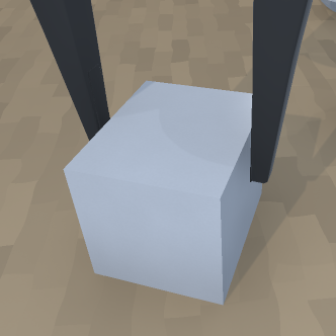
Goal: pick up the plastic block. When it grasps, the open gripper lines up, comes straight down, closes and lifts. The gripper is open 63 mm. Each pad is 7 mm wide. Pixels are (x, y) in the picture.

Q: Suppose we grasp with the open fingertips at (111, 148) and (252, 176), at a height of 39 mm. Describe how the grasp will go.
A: It's held firmly, and lifts cleanly.
